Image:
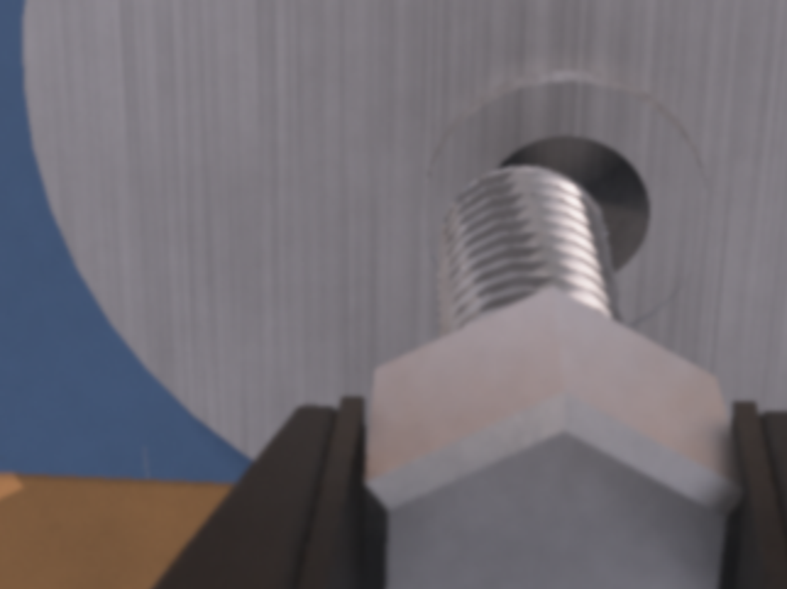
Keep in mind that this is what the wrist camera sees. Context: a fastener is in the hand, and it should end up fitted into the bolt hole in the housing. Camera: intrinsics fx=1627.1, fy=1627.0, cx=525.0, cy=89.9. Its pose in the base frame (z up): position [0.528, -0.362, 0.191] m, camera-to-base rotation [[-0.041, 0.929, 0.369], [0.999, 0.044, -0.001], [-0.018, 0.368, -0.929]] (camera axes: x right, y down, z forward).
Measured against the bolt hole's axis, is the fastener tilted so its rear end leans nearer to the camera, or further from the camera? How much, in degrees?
0°
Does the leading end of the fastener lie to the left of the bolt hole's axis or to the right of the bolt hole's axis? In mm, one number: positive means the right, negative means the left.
-4
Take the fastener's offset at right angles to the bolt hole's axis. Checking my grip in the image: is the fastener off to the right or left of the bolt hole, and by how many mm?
Left, 4 mm
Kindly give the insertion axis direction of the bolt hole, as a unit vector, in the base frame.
[0.00, 0.00, -1.00]
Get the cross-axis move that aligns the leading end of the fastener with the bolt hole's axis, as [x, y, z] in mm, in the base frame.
[1.9, 4.3, 0.0]
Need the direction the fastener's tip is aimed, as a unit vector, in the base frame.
[0.00, -0.06, -1.00]
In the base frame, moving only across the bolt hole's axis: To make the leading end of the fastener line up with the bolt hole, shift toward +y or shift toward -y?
+y
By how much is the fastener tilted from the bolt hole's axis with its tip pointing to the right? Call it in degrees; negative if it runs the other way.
-3
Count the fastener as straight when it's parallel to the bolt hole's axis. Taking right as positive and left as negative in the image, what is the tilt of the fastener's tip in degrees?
-3°
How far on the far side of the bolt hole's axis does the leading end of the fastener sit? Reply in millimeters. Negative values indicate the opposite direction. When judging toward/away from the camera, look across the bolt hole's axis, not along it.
-2
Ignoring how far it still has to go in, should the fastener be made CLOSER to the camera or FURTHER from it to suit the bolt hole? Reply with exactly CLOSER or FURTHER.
FURTHER
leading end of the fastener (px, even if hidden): (522, 238)
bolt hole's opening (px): (565, 213)
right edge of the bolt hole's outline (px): (650, 214)
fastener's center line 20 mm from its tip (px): (531, 348)
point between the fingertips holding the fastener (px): (547, 476)
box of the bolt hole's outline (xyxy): [482, 136, 649, 287]
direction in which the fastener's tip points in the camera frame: [-0.04, -0.37, 0.93]
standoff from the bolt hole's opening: 10 mm
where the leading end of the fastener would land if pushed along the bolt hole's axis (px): (524, 194)
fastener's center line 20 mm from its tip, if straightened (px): (517, 347)
